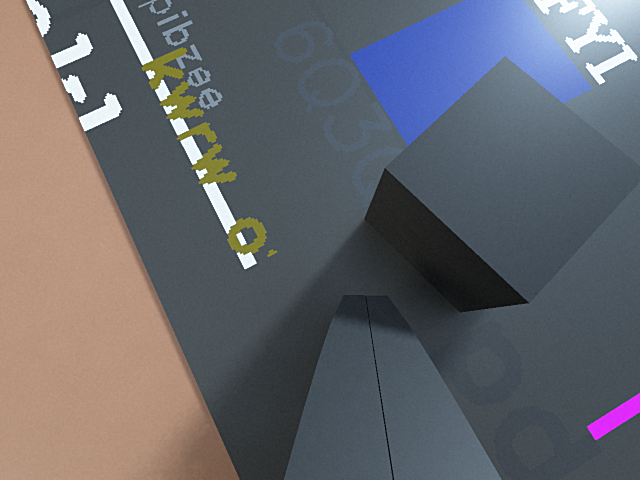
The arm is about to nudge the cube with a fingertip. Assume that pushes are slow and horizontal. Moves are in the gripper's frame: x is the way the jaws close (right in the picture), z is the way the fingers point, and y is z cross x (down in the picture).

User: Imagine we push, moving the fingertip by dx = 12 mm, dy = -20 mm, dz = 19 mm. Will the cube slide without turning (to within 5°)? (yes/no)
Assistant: no

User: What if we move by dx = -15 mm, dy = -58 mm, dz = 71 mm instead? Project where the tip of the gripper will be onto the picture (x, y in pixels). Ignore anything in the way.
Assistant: [305, 12]
